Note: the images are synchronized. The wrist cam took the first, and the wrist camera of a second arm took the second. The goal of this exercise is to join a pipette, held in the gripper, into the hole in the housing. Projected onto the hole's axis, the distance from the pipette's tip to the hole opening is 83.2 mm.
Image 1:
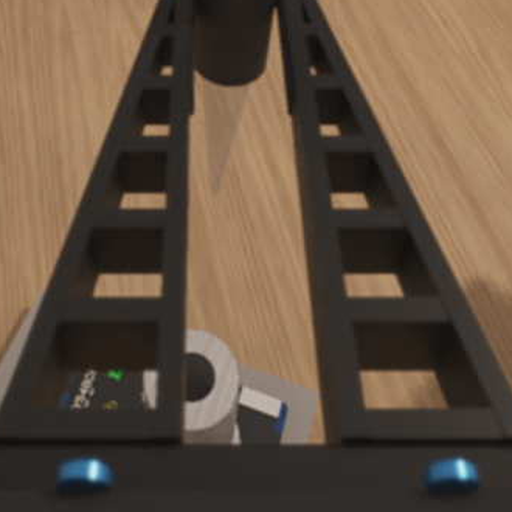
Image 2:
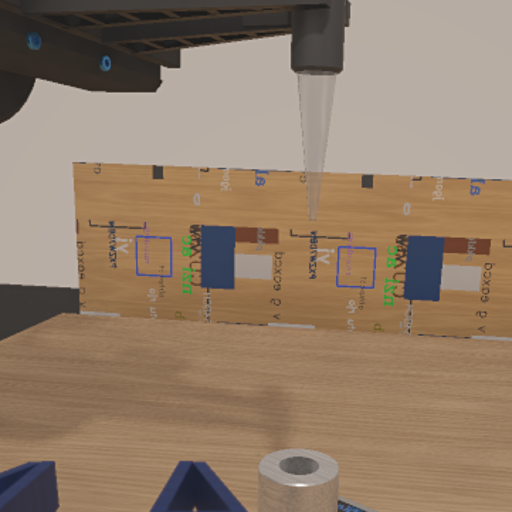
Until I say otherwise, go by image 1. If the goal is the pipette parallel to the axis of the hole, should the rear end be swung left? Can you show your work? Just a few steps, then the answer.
Tip at (214, 190)
50 mm back along its center line: (232, 30)
If it were straight, that would be at (223, 30)
The difference has a component of 8.7 px right
At about 5.21 px/mm, that's 8.7 / 5.21 = 1.7 mm
Its rear end leans asin(1.7 / 50) = 2° that way, so its tip points left
Answer: Yes
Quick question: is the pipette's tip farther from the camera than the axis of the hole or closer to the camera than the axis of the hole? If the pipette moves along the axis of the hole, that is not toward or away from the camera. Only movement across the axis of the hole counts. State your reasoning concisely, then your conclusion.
Image 1: tip at (214, 190), hole at (191, 376)
Image 2: tip at (312, 220), hole at (299, 465)
Let g be the gap along the axis, d the offset away from image 1's camera, and s the offset to the right in image 1
s ≈ 3.8 mm
In image 1 it looks 37.2 mm out along the axis: 0.42 g + 0.91 d - 0.02 s = 37.2
In image 2 it looks 72.7 mm out along the axis: 0.9 g - 0.16 d - 0.41 s = 72.7
Solving: g = 83.0 mm, d = 2.7 mm
Answer: Farther
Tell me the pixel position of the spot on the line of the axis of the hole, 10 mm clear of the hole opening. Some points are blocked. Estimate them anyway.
(192, 359)
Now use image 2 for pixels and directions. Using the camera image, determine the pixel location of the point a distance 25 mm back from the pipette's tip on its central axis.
(315, 133)
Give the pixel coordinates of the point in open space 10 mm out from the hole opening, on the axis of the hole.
(300, 438)
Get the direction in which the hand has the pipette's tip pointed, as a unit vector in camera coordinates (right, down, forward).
[-0.03, 0.96, 0.28]
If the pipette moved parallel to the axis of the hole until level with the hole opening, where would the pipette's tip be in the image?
(302, 471)
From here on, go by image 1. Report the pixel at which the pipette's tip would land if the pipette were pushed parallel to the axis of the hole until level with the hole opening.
(205, 367)
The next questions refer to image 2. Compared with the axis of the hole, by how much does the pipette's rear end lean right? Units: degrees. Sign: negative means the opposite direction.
-1
